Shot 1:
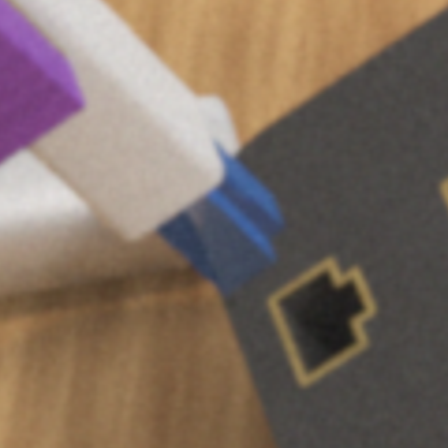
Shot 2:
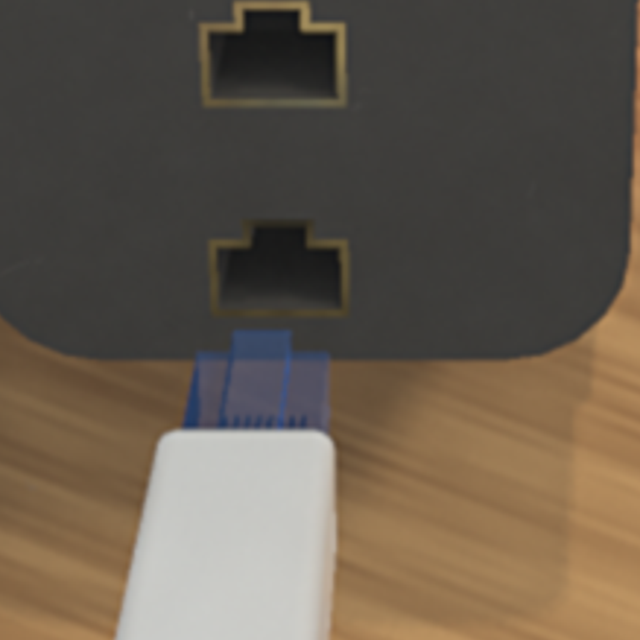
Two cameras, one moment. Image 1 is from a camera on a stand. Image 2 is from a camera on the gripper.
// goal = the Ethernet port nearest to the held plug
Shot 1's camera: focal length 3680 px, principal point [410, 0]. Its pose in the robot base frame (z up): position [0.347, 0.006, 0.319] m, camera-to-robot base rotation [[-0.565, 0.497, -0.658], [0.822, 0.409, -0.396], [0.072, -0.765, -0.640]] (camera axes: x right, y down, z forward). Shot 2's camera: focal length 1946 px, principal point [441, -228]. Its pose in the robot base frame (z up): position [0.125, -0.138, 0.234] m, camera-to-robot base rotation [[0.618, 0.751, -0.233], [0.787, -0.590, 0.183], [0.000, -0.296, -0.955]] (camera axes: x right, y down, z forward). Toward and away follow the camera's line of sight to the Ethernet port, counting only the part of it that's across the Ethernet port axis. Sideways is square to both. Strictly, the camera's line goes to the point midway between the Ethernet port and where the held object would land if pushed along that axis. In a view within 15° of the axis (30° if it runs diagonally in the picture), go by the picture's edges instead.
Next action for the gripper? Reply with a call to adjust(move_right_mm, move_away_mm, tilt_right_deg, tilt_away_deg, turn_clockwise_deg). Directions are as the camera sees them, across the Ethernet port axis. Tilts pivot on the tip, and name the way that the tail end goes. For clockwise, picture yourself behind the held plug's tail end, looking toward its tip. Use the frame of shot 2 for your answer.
adjust(0.0, 0.0, 0, 0, 0)
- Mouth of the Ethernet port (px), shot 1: [317, 321]
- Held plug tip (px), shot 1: [236, 242]
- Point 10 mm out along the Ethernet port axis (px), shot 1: [270, 275]
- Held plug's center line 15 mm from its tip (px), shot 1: [160, 168]
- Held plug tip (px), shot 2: [264, 382]
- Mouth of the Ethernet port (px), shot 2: [279, 278]
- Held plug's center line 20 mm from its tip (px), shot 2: [242, 534]
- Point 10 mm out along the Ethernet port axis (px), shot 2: [270, 337]
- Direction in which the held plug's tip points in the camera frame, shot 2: [0.00, -0.30, 0.95]
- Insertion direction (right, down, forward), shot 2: [0.00, -0.30, 0.95]
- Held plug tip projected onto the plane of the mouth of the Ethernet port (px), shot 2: [279, 278]
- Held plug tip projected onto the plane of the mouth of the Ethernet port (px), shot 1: [317, 321]
